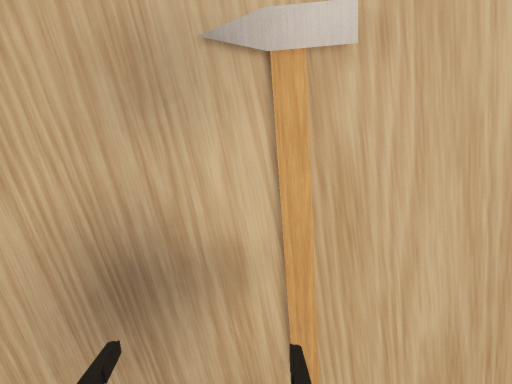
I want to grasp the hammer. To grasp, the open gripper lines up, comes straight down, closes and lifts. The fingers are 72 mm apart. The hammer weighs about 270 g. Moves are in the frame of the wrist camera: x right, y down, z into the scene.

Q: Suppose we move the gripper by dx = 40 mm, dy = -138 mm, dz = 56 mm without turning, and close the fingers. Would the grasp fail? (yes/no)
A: no
